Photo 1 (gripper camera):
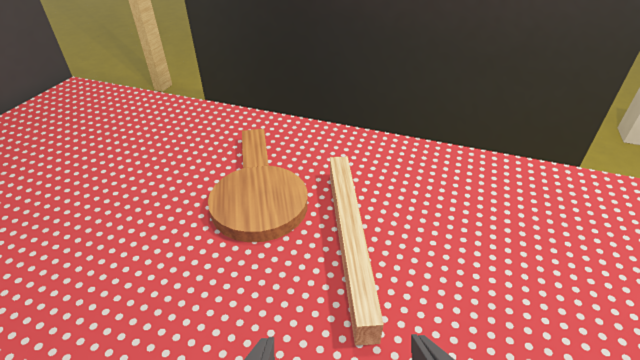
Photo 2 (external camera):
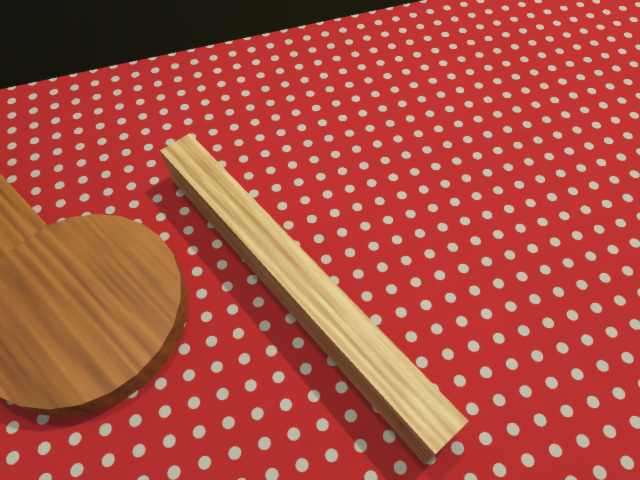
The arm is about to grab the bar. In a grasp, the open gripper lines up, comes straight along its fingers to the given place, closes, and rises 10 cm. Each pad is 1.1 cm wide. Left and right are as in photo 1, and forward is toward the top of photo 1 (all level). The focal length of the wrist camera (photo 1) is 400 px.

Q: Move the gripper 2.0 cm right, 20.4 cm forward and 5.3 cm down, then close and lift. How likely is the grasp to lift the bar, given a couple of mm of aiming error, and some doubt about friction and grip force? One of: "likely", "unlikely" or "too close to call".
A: unlikely
